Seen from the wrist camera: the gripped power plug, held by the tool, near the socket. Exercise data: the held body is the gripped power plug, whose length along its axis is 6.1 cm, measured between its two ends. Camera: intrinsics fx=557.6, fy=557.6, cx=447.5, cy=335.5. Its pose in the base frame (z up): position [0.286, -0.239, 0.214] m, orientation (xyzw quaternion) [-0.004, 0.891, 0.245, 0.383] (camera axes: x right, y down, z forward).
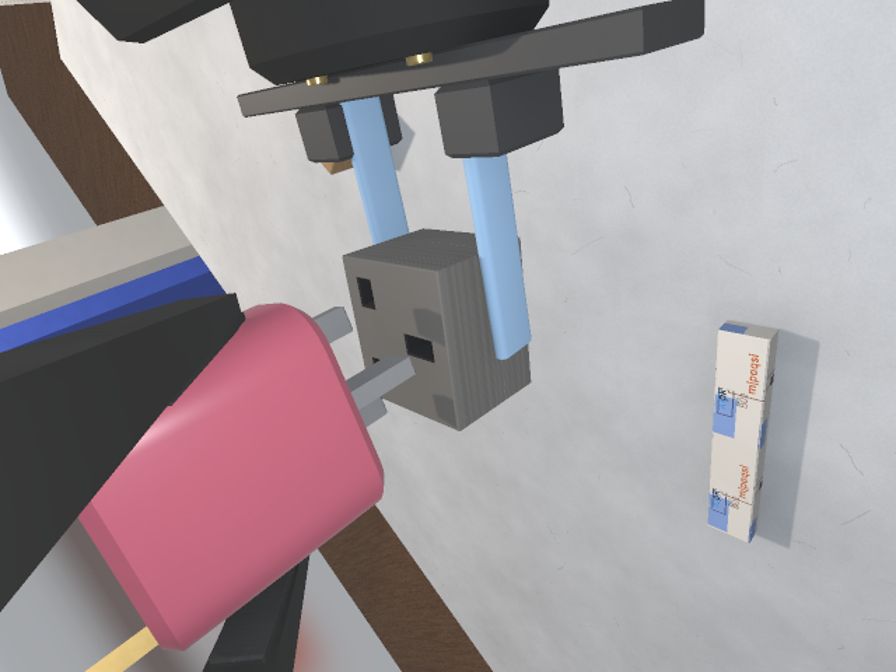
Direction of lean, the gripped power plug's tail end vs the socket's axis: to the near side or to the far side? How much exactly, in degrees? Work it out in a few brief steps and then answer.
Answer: Tip at (384, 362)
50 mm back along its center line: (163, 493)
If it were straight, that would be at (158, 477)
The difference has a component of 3.7 px to the far side
At about 1.0 px/mm, that's 3.7 / 1.0 = 3.7 mm
Its tail end leans asin(3.7 / 50) = 4° that way, so its tip points to the near side
Answer: Far side, 4°
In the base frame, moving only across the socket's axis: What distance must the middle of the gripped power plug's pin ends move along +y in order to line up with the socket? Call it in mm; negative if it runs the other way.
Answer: 0.0
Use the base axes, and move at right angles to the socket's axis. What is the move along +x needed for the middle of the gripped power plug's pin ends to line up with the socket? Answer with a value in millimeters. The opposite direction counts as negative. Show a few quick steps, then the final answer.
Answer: Move toward the bottom of the picture ≈ -2.8 mm, along [-0.48, 0.88, 0.07]
Move to the far side ≈ 5.2 mm, along [0.88, 0.47, 0.04]
x: -2.8 × -0.48 + 5.2 × 0.88 = 5.9 mm
Answer: 5.9
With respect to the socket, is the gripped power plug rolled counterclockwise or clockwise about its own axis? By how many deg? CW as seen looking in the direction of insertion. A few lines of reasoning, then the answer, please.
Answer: Across its tip, its midline runs from (360, 304) to (406, 416)
Matched to the socket, that would run from (368, 305) to (398, 413)
So it's rolled about 13° counterclockwise
Answer: Counterclockwise, 13°
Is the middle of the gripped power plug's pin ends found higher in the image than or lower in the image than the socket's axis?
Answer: Lower
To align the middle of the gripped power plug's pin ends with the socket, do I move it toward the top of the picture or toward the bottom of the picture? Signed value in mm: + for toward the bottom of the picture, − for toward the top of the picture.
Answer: -2.8
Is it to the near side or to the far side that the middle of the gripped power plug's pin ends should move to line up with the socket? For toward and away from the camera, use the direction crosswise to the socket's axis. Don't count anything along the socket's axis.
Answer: Far side
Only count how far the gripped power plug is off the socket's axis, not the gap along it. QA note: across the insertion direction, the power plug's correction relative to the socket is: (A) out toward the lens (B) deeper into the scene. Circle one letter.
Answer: B
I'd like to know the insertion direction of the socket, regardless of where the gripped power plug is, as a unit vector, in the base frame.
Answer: [0.01, 0.08, -1.00]
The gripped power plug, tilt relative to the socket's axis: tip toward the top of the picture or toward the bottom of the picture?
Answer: Up
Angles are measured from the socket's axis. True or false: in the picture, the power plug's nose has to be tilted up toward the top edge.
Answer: False
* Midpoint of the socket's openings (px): (398, 341)
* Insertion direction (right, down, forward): [0.69, -0.36, 0.62]
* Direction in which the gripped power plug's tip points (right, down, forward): [0.71, -0.43, 0.56]
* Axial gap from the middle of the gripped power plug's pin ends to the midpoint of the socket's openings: 9.3 mm
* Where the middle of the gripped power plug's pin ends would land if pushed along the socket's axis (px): (414, 346)
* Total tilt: 5°
